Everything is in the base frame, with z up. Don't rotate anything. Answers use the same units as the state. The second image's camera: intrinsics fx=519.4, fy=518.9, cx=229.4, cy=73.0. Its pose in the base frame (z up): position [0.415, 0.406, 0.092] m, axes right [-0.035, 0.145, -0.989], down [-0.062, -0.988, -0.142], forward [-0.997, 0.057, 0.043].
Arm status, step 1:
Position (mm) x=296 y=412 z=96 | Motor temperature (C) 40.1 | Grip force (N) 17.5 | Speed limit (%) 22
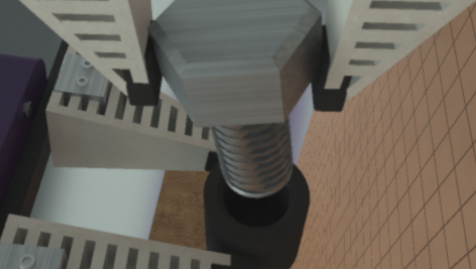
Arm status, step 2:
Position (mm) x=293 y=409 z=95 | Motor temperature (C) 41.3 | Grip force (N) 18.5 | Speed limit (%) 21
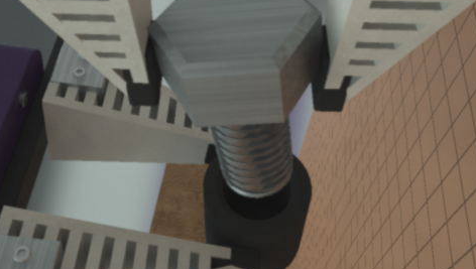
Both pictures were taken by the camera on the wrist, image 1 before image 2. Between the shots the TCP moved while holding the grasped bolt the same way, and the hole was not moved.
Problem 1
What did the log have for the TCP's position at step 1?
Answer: x=296 y=412 z=96
